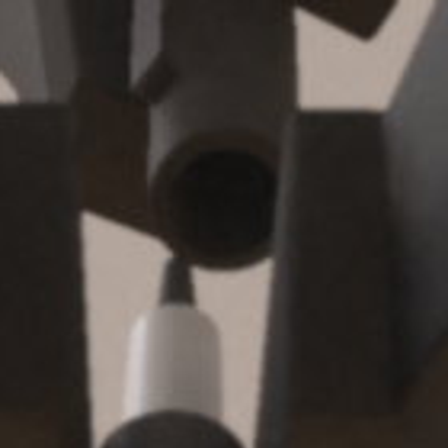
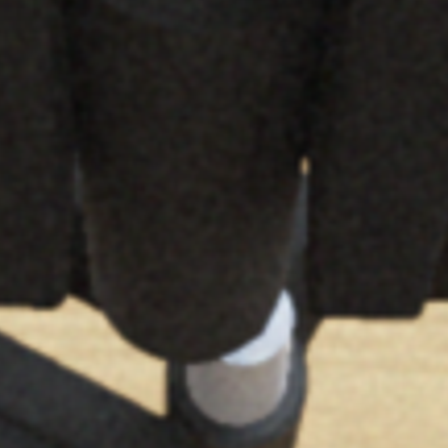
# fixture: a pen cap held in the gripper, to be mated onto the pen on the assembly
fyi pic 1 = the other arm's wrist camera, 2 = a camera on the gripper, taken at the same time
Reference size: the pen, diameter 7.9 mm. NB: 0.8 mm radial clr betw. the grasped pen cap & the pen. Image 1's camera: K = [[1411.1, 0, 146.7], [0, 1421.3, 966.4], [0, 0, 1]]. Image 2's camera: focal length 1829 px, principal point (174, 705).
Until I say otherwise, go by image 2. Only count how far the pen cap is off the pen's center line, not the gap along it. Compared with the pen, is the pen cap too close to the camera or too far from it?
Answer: Too close
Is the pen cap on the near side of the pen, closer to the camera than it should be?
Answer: Yes
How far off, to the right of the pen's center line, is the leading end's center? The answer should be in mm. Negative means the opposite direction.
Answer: -3.9
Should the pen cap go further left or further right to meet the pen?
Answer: right
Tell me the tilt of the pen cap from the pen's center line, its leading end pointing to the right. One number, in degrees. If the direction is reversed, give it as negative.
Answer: 0
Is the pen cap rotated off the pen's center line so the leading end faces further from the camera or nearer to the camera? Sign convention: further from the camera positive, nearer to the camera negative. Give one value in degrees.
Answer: 0
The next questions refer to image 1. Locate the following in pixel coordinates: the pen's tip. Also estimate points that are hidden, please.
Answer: (177, 268)
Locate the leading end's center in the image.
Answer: (225, 205)
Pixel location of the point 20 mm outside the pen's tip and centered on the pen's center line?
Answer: (181, 112)
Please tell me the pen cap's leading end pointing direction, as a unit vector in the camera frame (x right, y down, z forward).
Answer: [-0.02, 0.89, -0.45]
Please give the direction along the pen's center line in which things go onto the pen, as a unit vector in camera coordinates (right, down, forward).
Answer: [-0.03, 0.89, -0.45]
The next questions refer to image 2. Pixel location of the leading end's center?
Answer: (188, 272)
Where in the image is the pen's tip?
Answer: (247, 270)
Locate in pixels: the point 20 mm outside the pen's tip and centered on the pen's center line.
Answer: (261, 132)
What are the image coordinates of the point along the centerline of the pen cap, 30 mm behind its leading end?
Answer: (195, 33)
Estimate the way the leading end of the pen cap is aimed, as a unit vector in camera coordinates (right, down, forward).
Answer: [0.00, 0.15, 0.99]
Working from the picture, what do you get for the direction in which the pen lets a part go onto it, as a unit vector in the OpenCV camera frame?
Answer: [0.00, 0.15, 0.99]
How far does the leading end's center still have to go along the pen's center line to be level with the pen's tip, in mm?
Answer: 4.2 mm
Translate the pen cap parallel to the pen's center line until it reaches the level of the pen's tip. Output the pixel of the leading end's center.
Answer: (187, 297)
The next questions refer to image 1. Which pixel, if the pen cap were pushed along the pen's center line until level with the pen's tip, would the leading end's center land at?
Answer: (225, 241)
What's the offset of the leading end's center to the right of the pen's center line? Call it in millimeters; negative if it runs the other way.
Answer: 3.7
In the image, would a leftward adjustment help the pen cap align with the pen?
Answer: Yes
